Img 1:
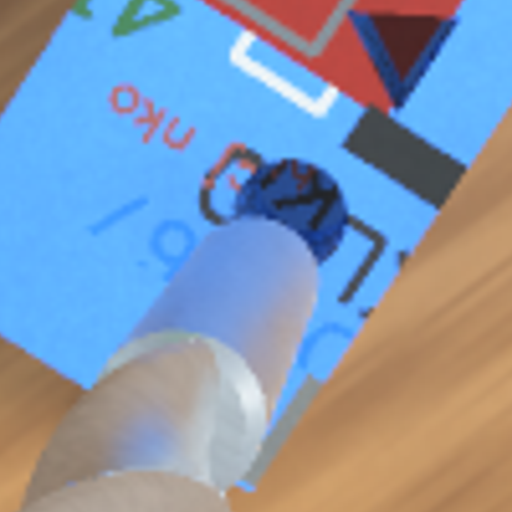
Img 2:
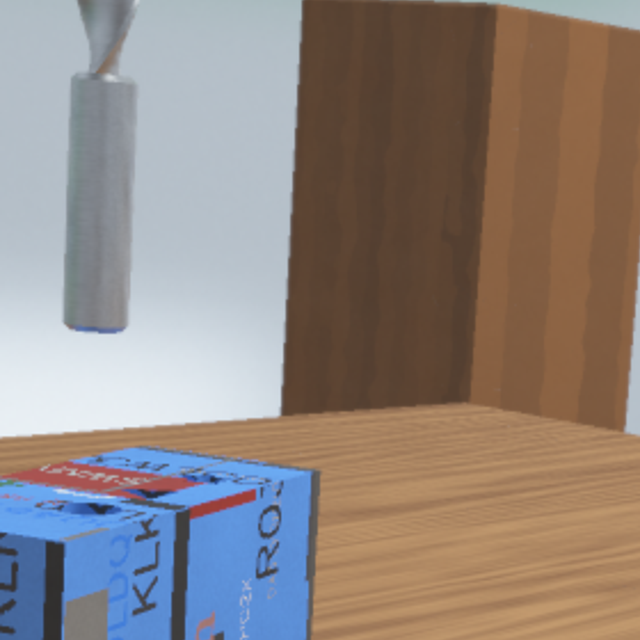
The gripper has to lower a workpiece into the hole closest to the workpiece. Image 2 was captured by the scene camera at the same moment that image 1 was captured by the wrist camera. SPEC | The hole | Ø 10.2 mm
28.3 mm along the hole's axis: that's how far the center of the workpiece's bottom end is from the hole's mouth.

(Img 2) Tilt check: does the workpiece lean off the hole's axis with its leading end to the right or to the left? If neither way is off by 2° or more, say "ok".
ok
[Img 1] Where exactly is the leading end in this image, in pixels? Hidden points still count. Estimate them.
(254, 280)
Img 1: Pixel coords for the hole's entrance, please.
(290, 216)
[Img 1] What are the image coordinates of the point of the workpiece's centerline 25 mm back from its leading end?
(208, 361)
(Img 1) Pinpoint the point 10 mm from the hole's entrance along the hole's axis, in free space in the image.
(279, 235)
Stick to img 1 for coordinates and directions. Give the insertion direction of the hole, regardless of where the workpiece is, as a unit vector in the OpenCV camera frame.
[-0.02, -0.09, 1.00]
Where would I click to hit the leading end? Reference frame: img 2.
(95, 330)
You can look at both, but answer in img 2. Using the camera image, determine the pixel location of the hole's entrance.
(88, 508)
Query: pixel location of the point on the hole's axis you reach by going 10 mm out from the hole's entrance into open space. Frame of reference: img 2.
(91, 446)
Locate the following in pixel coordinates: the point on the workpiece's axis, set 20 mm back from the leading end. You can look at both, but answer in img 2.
(100, 200)
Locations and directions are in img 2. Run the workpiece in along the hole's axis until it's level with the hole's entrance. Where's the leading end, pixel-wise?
(88, 508)
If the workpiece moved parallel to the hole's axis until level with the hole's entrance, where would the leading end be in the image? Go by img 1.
(290, 216)
